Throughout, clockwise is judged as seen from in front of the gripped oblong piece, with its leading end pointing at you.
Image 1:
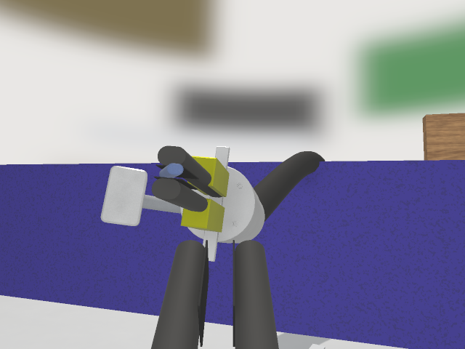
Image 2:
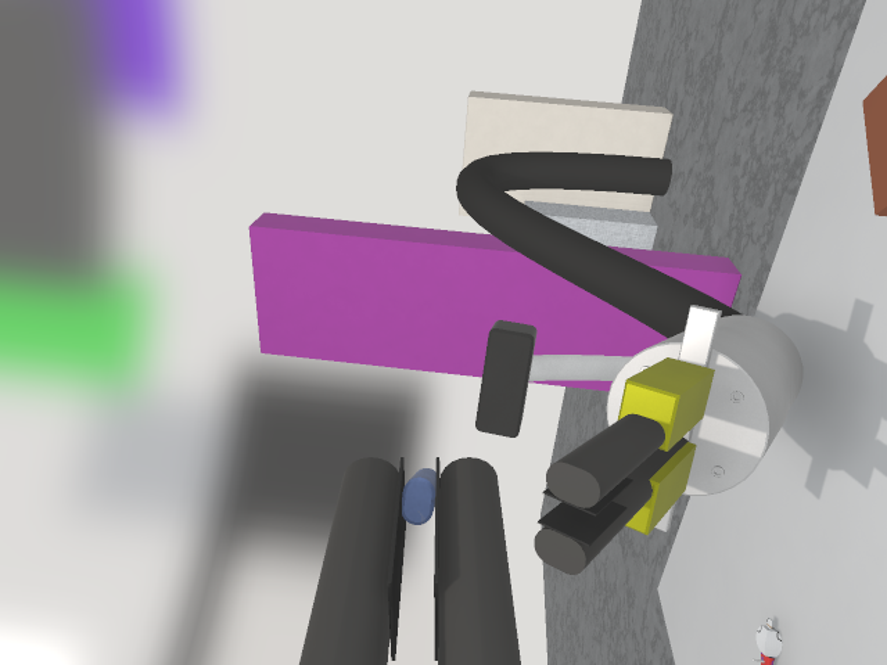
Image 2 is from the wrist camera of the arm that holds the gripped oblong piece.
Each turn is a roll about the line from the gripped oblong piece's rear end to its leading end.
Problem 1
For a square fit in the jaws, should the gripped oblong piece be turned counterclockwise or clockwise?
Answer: Clockwise
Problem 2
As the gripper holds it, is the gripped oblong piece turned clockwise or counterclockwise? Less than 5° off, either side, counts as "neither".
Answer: Counterclockwise
